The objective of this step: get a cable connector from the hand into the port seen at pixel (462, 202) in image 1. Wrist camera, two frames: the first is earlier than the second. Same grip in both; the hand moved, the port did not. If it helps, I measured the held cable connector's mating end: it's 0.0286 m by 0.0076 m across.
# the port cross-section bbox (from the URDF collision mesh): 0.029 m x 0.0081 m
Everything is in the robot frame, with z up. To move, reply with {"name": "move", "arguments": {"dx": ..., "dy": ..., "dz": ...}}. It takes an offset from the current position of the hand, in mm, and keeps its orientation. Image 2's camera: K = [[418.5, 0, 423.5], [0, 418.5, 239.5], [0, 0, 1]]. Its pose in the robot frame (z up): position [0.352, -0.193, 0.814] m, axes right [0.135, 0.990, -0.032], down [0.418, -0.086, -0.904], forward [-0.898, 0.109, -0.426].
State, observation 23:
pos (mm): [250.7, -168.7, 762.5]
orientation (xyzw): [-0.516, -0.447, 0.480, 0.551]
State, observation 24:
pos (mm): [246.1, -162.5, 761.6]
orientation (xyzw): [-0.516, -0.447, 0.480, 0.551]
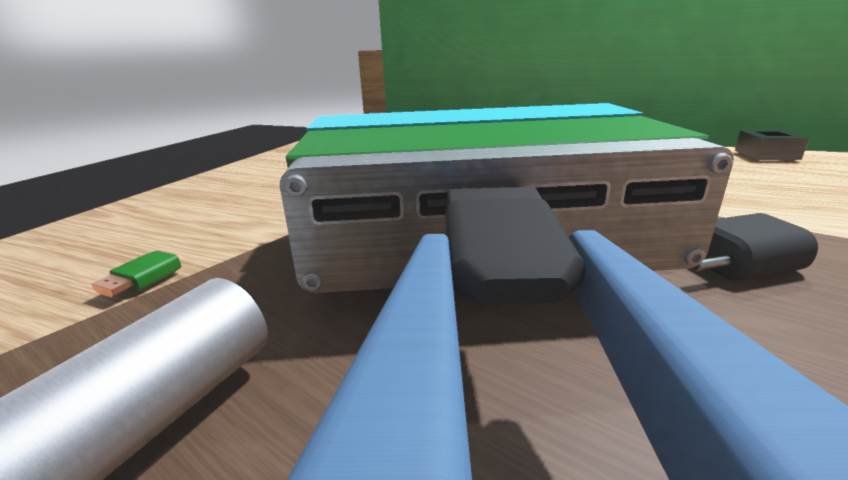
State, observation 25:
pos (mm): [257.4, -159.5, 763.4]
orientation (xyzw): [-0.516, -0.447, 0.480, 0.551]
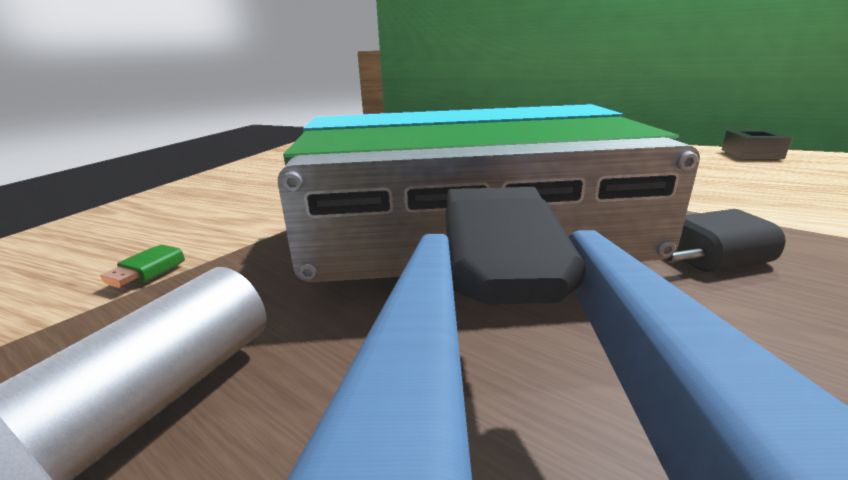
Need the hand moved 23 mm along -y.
{"name": "move", "arguments": {"dx": 0.0, "dy": -23.0, "dz": 0.0}}
